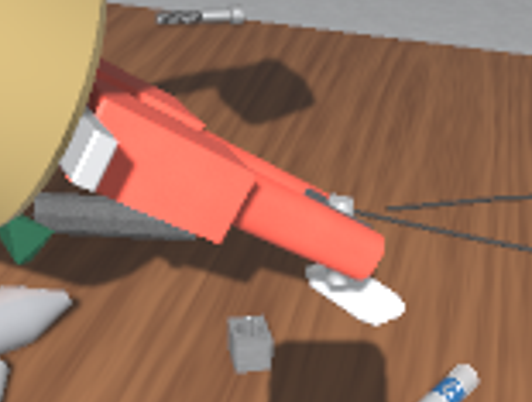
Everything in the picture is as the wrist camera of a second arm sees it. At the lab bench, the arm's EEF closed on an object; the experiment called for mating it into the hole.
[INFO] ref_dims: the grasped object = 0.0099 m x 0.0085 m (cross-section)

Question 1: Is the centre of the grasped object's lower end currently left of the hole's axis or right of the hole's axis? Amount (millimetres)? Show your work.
Tip at (338, 279), hole at (249, 328)
Gap along the axis ≈ 13.3 mm
Pushed straight in, it lands at (336, 312)
Its miss has a component of 86.0 px right
Scale that way ≈ 2.81 px/mm
Offset = 86.0 / 2.81 = 30.6 mm
Answer: Right, 30.6 mm
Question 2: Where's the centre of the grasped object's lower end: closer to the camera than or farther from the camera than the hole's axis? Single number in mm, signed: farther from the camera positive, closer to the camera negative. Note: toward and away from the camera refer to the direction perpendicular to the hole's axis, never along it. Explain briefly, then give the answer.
Tip at (338, 279), hole at (249, 328)
Gap along the axis ≈ 13.3 mm
Pushed straight in, it lands at (336, 312)
Its miss has a component of 20.1 px farther from the camera
Scale that way ≈ 1.53 px/mm
Offset = 20.1 / 1.53 = 13.1 mm
Answer: +13.1
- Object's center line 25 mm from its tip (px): (340, 212)
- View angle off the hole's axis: 57°
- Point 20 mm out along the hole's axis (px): (249, 278)
